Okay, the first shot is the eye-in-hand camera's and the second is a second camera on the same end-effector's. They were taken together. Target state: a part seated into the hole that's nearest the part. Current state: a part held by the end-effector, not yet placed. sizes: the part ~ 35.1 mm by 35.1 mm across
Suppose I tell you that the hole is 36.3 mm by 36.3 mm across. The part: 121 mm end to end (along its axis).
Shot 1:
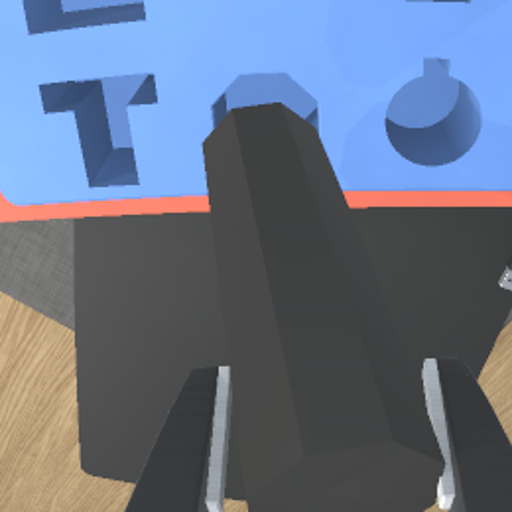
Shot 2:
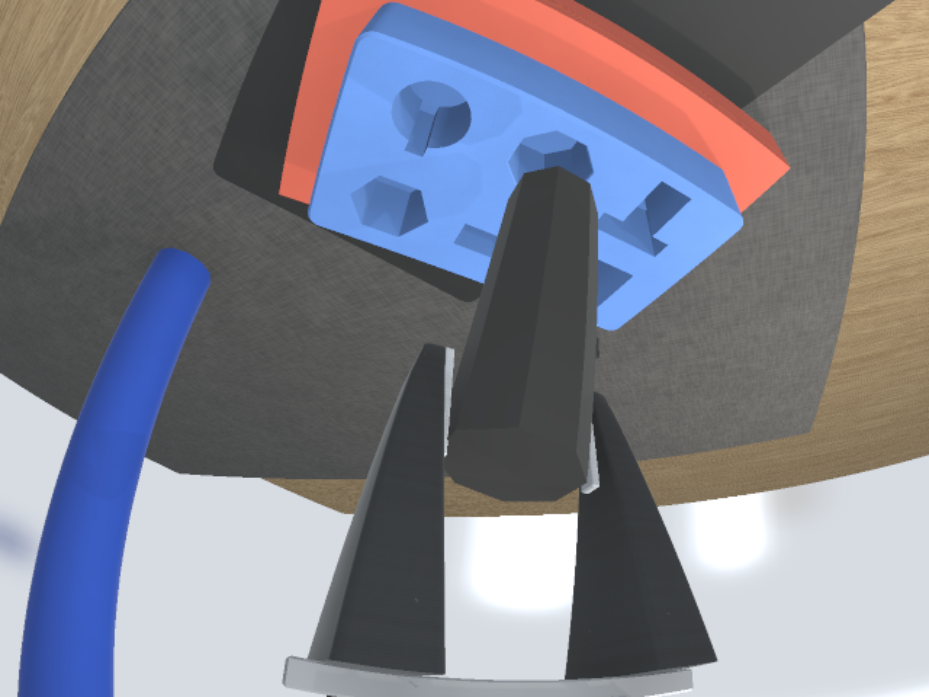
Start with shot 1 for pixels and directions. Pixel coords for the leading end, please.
(261, 155)

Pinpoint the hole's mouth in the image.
(266, 124)

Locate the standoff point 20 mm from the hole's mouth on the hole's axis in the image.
(263, 146)

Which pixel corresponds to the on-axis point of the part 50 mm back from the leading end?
(286, 254)

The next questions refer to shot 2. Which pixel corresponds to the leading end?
(553, 206)

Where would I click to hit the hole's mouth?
(550, 167)

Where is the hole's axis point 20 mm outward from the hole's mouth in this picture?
(551, 195)

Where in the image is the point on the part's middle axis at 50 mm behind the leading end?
(542, 281)

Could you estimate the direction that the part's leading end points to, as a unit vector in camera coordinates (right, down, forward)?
[0.23, -0.70, 0.68]

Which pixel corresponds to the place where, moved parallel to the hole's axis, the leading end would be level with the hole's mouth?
(551, 167)

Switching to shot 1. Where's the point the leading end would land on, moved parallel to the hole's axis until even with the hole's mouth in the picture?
(265, 124)

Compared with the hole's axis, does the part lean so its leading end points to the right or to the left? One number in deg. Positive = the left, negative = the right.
11

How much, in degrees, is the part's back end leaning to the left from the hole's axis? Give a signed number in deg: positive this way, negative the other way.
-11

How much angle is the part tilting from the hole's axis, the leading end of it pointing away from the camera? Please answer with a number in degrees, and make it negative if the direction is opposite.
-5

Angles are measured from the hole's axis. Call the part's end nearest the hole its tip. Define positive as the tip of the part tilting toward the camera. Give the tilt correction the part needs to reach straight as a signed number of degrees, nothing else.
-5

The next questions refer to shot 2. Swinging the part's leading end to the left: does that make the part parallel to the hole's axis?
Yes

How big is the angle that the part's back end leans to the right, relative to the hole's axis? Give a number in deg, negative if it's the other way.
-5
